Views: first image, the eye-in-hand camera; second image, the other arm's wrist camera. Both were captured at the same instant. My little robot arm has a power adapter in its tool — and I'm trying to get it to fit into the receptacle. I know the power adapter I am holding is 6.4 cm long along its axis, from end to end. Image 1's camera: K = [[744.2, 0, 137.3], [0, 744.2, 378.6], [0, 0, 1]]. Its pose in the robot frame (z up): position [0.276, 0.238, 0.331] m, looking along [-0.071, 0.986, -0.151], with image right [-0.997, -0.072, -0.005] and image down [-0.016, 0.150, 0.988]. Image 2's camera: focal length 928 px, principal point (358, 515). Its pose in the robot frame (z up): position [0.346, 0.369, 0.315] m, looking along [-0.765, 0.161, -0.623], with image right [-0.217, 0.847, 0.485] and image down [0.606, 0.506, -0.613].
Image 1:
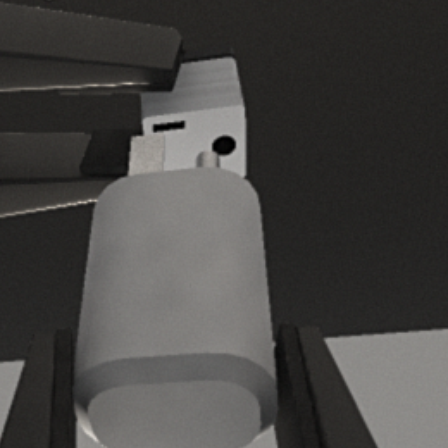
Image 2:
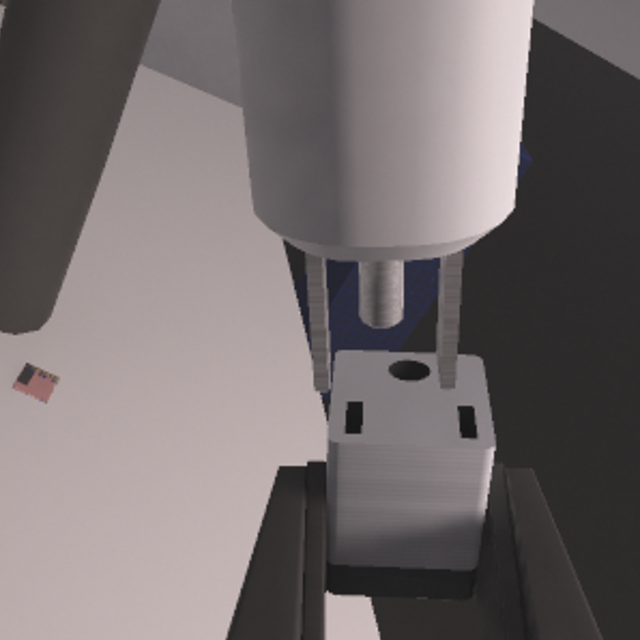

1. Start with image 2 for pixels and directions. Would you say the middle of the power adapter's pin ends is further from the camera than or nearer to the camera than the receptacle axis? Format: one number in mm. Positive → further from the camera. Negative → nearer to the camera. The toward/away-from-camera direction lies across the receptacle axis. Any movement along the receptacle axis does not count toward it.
-4.1
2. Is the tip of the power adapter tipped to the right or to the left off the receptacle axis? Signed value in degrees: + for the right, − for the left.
2.9
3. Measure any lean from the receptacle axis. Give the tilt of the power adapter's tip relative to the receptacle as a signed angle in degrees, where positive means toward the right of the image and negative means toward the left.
+2.9°
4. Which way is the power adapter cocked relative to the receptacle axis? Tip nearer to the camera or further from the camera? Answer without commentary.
Further
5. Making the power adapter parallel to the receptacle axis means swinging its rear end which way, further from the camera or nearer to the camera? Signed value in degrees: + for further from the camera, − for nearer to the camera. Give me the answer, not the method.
4.1
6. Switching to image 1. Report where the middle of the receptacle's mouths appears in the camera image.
(195, 149)
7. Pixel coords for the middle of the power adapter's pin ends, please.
(178, 162)
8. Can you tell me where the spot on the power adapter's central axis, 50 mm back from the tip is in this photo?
(175, 349)
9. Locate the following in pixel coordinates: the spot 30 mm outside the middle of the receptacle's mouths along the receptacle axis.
(208, 249)
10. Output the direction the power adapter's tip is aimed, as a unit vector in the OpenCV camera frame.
[0.04, -0.78, 0.63]
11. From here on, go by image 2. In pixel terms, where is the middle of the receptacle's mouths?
(410, 395)
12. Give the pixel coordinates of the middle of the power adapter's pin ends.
(382, 348)
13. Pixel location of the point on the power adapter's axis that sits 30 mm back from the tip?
(381, 47)
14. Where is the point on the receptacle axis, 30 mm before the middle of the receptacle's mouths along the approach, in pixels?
(430, 127)
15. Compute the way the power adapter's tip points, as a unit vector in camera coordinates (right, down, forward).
[0.02, 0.74, 0.68]
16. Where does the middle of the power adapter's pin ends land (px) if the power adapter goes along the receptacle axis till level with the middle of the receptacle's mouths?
(379, 412)
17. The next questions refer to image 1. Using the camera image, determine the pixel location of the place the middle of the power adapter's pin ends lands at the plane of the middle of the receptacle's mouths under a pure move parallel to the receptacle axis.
(175, 137)
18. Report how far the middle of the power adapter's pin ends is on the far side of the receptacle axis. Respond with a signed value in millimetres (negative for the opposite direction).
-3.6
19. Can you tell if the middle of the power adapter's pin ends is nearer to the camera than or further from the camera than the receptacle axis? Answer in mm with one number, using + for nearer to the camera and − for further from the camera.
3.6
